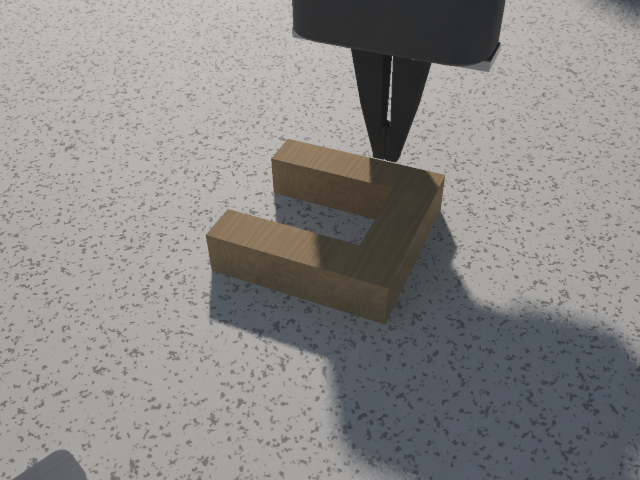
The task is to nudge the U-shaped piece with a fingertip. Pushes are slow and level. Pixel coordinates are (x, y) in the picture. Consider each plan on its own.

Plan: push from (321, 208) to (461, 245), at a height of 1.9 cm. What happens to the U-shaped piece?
It slides along with almost no turn.

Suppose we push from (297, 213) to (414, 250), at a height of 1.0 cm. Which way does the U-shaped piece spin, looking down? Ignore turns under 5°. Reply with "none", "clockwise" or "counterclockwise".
none

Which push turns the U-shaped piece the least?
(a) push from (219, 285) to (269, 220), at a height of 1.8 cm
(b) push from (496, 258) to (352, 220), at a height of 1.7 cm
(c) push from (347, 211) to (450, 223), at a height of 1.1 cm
(b)

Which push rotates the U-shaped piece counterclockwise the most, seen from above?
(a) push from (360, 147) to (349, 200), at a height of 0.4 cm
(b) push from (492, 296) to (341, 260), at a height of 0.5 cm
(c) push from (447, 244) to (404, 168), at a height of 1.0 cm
(c)

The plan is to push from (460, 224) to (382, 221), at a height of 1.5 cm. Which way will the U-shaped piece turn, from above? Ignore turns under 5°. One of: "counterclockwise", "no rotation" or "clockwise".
no rotation

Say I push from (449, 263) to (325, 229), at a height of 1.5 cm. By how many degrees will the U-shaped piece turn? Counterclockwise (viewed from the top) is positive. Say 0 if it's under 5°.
-15
